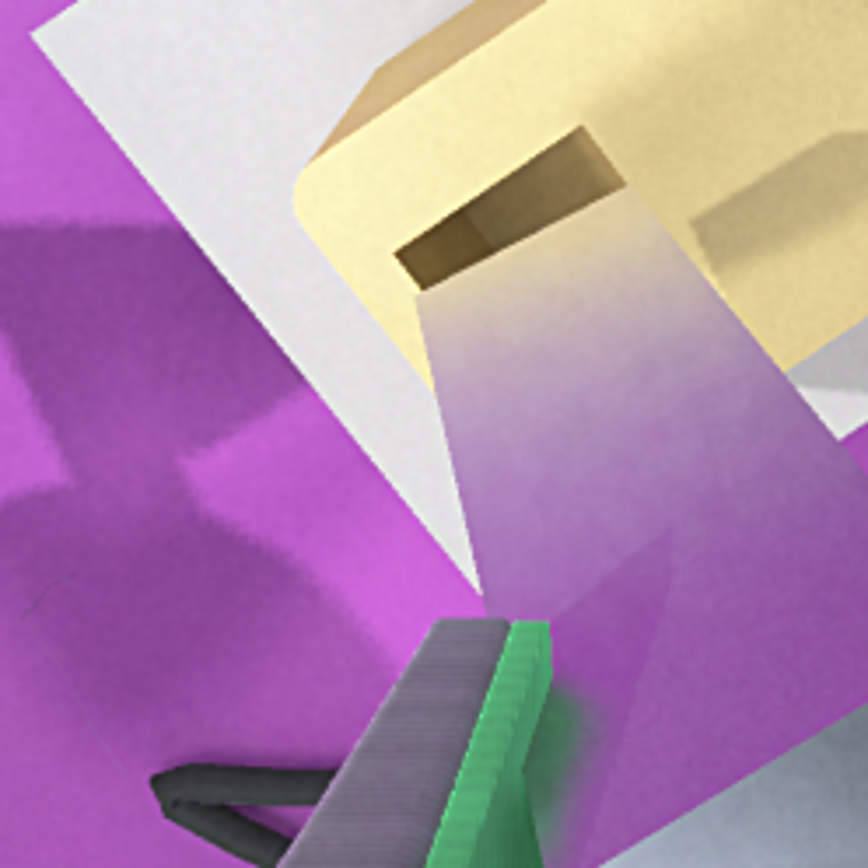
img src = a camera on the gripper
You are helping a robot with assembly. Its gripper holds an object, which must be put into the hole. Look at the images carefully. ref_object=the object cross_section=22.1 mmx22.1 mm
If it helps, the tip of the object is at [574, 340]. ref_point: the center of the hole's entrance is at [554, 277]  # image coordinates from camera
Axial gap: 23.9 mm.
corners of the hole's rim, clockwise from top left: [391, 253], [582, 123], [714, 301], [528, 428]
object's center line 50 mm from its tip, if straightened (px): [520, 602]
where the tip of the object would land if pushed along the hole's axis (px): [591, 257]

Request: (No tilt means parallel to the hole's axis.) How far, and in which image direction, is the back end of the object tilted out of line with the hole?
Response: 10° to the right

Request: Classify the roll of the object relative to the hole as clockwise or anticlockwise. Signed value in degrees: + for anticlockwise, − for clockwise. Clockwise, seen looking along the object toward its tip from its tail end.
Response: -10

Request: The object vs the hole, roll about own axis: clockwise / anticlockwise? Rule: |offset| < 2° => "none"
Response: clockwise

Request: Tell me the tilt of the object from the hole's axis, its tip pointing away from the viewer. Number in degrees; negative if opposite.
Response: +8

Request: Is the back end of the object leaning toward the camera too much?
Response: Yes

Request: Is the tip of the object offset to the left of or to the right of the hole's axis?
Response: right

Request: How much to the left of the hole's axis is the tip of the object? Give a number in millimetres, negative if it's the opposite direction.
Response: -3.3

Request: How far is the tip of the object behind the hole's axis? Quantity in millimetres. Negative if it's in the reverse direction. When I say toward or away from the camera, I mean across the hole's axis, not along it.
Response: -2.9

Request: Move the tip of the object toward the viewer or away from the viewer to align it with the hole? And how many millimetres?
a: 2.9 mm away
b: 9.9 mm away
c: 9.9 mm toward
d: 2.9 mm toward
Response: a
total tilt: 13°
